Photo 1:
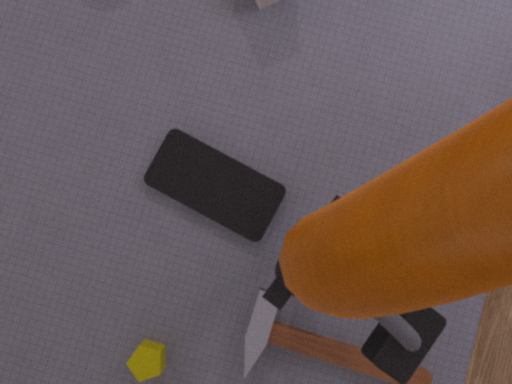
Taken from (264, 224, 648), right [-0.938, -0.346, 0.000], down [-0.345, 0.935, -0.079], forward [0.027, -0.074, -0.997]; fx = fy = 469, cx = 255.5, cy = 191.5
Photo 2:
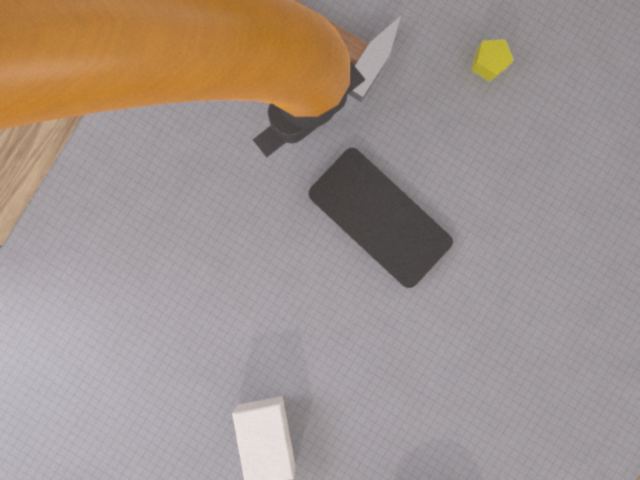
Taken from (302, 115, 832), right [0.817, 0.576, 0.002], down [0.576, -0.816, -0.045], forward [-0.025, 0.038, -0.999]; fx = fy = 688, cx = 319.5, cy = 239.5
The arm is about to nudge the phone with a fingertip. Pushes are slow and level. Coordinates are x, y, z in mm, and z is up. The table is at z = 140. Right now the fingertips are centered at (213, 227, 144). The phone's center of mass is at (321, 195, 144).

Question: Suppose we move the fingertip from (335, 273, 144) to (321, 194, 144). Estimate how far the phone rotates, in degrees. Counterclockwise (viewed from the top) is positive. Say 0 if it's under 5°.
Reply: 0
